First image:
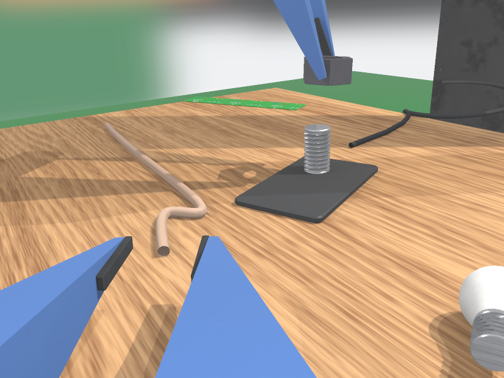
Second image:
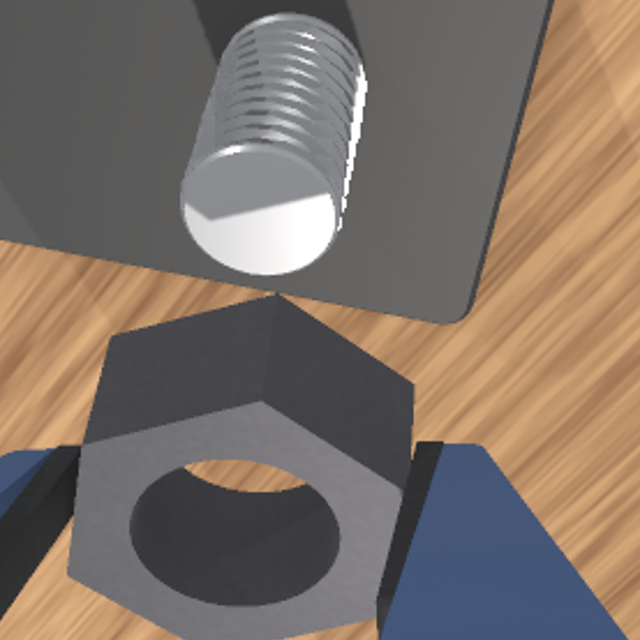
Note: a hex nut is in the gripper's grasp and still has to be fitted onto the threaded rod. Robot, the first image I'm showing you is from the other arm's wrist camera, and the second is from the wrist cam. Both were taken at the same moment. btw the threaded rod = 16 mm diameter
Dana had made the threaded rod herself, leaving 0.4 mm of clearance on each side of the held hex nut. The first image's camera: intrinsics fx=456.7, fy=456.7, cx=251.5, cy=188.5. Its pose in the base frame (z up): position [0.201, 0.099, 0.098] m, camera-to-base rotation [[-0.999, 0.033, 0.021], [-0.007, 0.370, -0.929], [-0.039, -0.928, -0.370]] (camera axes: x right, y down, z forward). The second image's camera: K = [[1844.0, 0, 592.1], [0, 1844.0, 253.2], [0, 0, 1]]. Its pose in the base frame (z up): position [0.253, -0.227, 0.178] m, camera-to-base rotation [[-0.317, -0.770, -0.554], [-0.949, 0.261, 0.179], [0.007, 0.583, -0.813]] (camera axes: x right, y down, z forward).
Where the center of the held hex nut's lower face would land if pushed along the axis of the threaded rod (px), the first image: (325, 126)
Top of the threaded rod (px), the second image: (259, 214)

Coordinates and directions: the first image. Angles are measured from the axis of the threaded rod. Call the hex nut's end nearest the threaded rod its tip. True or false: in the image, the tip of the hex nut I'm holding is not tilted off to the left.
False

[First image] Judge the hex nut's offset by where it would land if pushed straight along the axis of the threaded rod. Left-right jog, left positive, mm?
4.7 mm

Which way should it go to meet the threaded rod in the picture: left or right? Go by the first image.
Left

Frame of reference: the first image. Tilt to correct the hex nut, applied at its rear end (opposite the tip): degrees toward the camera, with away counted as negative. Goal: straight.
2°
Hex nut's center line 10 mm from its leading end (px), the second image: (240, 504)
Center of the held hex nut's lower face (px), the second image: (253, 422)
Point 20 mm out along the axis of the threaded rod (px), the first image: (317, 92)
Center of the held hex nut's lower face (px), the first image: (326, 82)

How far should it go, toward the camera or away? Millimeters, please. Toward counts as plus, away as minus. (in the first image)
+1.7 mm

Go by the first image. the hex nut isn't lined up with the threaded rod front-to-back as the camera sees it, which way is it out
back, away from the camera
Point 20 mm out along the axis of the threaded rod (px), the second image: (228, 343)
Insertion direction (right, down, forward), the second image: [-0.01, -0.58, 0.81]
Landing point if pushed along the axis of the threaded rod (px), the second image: (290, 250)
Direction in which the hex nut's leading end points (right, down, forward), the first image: [0.01, 0.94, 0.35]
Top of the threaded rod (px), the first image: (317, 127)
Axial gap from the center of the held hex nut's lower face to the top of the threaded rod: 25.6 mm
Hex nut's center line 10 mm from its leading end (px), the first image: (327, 64)
